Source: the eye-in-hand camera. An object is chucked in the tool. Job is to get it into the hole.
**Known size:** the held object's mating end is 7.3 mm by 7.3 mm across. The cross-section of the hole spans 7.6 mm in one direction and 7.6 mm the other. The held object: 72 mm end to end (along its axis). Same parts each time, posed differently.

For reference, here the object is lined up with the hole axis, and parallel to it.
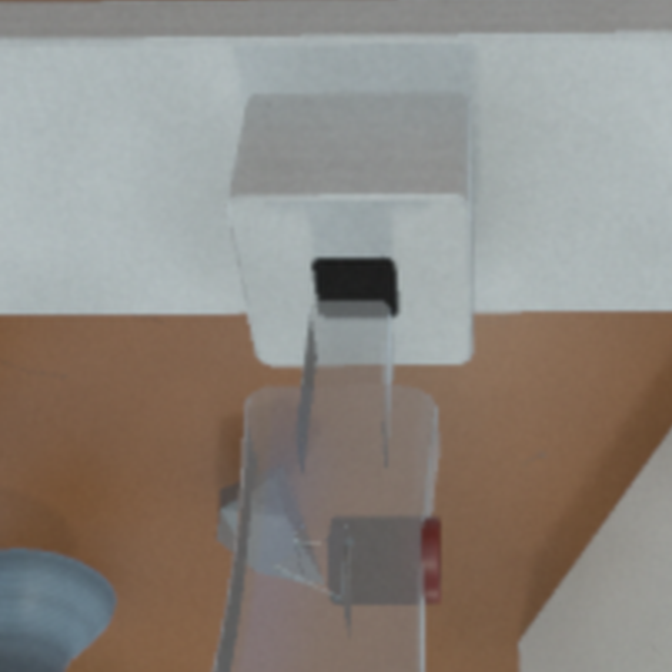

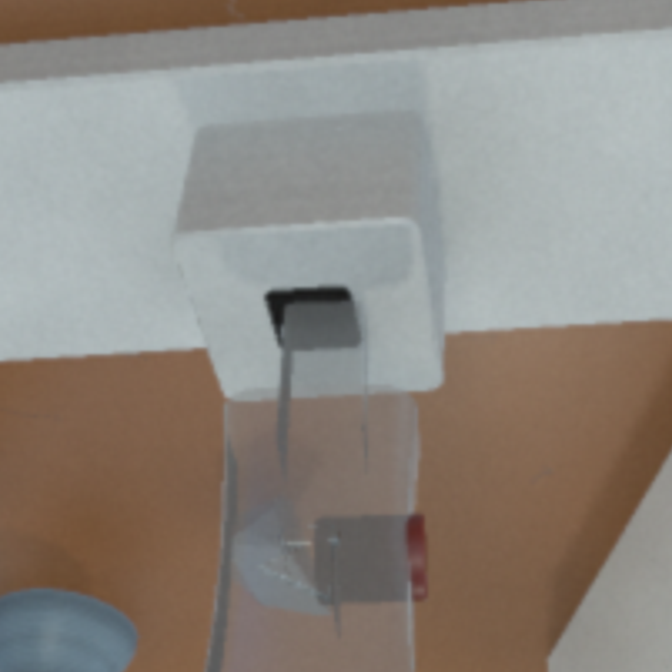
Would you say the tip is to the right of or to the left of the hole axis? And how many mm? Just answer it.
Right, 1 mm
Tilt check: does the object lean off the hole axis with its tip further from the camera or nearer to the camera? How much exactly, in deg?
Further, 0.5 deg
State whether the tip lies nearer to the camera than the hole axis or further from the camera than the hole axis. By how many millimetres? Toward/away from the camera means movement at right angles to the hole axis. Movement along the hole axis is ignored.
Further, 1 mm
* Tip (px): (327, 329)
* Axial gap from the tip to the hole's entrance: 0 mm

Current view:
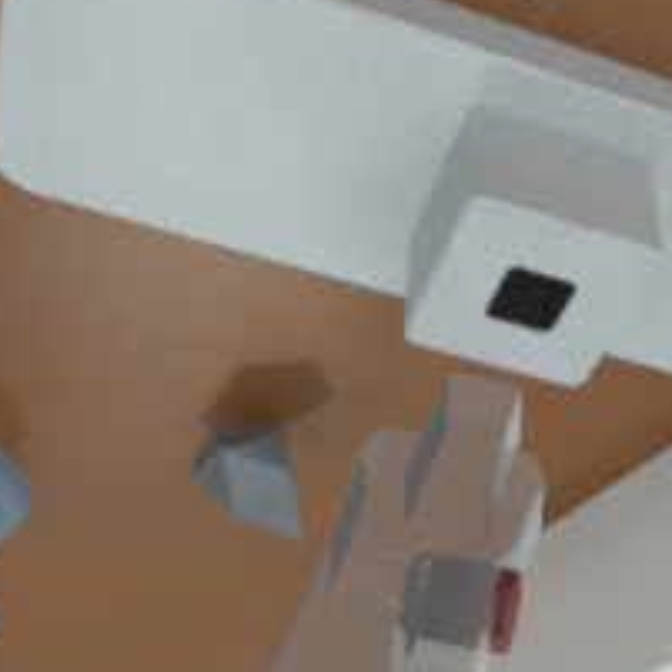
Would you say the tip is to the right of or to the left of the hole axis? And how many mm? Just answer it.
Left, 5 mm
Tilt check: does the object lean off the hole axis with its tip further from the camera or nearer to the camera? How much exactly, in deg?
Further, 11.5 deg
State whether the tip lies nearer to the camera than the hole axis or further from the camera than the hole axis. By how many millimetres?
Nearer, 2 mm
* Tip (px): (484, 407)
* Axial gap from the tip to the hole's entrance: 17 mm

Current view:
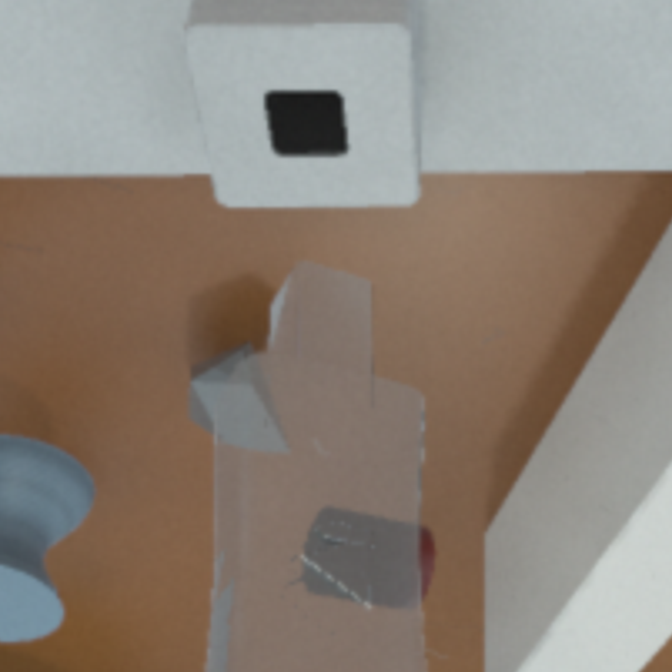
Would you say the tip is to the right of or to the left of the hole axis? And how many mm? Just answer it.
Right, 3 mm
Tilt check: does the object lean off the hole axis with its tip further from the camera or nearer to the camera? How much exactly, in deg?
Nearer, 5.4 deg
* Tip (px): (321, 293)
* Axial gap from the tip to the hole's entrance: 25 mm

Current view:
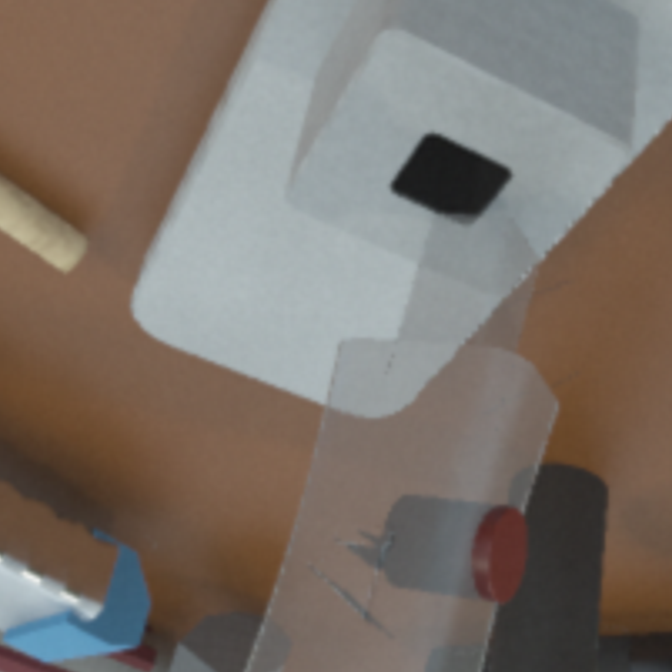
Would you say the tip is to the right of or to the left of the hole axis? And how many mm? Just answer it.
Right, 4 mm
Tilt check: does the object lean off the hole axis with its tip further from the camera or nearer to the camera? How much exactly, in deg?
Nearer, 13.8 deg
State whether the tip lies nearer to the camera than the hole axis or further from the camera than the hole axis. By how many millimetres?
Further, 2 mm
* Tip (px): (487, 238)
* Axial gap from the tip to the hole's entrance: 4 mm

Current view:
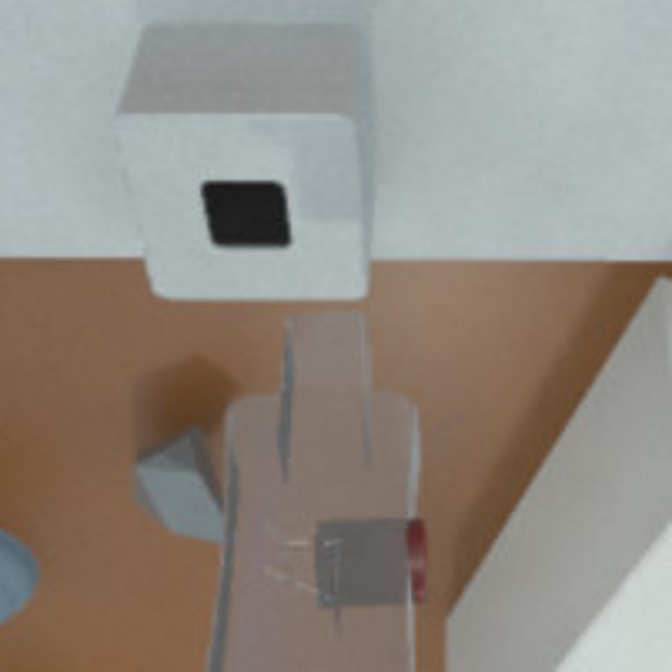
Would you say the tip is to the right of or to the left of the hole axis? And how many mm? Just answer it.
Right, 9 mm
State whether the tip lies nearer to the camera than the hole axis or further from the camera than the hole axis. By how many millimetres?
Further, 4 mm
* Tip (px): (329, 339)
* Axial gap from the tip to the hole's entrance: 11 mm

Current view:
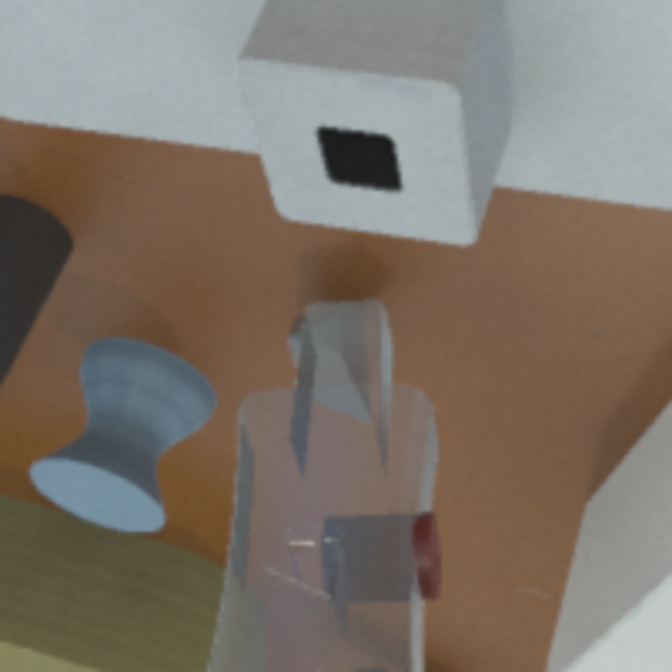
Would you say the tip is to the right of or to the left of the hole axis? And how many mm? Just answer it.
Right, 5 mm
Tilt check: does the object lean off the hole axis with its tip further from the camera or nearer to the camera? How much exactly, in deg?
Further, 13.2 deg
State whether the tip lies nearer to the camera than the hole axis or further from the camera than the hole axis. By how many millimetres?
Further, 1 mm
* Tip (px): (350, 328)
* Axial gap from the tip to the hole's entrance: 18 mm

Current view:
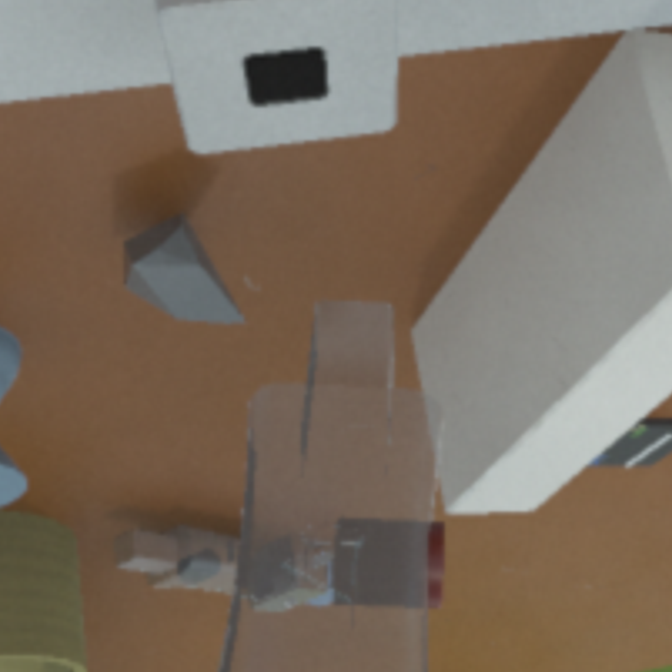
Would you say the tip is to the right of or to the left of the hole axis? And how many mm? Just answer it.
Right, 3 mm
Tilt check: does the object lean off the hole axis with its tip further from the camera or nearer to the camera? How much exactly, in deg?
Further, 18.4 deg
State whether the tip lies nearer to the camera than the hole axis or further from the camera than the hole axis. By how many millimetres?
Further, 3 mm
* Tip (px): (355, 328)
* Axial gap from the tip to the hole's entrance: 27 mm
